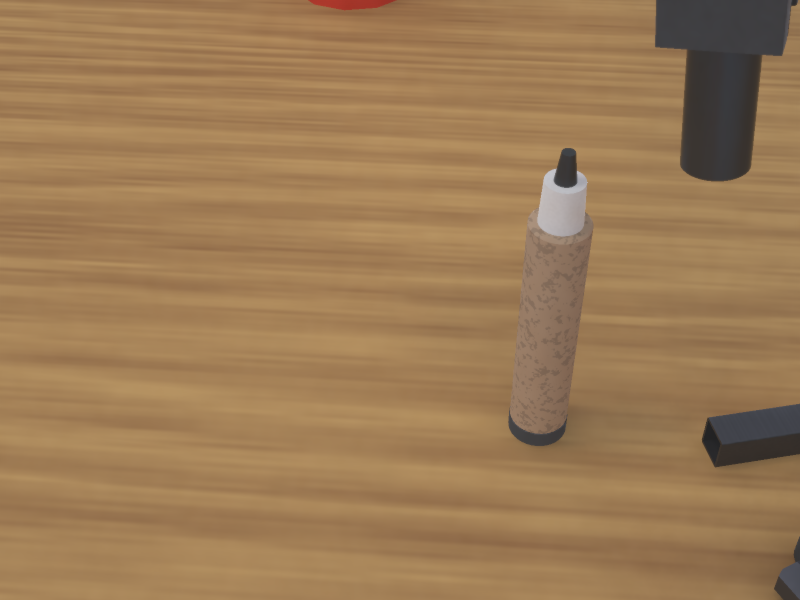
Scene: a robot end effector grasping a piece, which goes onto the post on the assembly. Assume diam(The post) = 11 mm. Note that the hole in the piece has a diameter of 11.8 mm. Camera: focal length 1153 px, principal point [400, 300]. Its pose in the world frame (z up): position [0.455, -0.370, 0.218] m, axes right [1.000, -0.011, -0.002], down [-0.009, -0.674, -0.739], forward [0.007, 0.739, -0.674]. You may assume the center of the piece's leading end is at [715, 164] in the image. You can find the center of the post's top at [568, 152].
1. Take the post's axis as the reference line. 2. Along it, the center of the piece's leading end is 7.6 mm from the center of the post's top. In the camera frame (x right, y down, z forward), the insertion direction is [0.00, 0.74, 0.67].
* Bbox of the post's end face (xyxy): [561, 147, 576, 156]
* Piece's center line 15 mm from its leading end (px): [720, 100]
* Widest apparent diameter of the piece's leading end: 71 px
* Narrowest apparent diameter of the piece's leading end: 33 px
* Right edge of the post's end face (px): [576, 153]
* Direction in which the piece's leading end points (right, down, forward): [0.09, 0.81, 0.58]
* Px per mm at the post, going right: 4.5
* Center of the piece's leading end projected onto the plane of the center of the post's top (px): [708, 193]
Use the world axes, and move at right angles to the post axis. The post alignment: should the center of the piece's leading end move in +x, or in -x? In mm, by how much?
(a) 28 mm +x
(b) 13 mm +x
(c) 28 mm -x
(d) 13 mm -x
c
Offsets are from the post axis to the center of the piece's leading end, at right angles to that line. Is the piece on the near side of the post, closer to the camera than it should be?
Yes
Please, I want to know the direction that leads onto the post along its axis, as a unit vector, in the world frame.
[0.00, 0.00, -1.00]
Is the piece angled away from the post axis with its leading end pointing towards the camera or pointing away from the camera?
Towards
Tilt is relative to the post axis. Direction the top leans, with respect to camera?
Away from the camera.
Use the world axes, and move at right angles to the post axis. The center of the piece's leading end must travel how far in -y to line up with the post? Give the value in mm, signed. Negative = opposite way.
-16
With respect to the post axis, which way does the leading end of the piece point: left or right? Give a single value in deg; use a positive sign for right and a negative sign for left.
6.4
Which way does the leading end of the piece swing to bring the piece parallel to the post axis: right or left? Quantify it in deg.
6.4 degrees left
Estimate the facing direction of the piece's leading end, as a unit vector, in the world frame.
[0.08, -0.12, -0.99]
